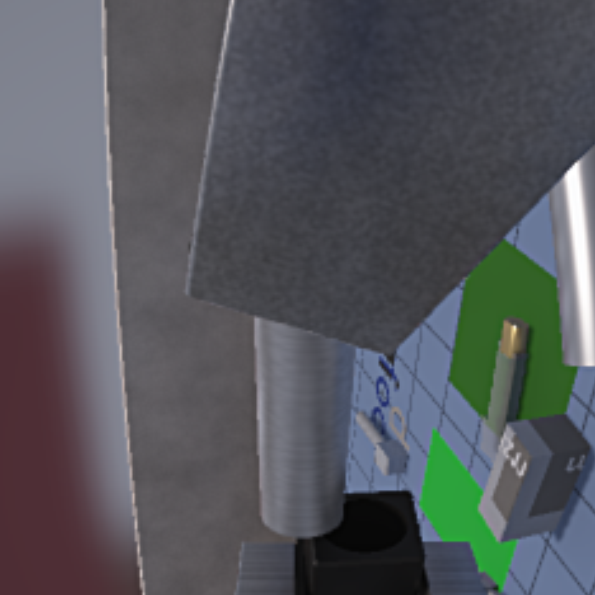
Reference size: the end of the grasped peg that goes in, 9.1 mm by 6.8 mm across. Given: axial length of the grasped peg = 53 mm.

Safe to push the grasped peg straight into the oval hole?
No. Turn the grasped peg 4 deg counterclockwise, as seen from its back end. Shift the grasped peg 7.1 mm right and 1.2 mm farther from the camera. Then guide it straight in.

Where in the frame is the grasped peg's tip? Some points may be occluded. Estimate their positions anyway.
[301, 516]

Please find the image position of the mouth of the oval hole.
[364, 525]

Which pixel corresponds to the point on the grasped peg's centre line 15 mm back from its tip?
[304, 420]

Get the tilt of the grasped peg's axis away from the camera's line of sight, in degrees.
39

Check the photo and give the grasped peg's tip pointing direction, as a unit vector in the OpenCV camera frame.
[0.01, 0.67, 0.74]

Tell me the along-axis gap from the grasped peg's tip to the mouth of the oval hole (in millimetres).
2.1

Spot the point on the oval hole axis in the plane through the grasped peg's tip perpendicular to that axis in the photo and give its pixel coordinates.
[366, 513]

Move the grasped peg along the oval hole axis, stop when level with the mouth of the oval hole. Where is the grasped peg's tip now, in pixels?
[301, 528]
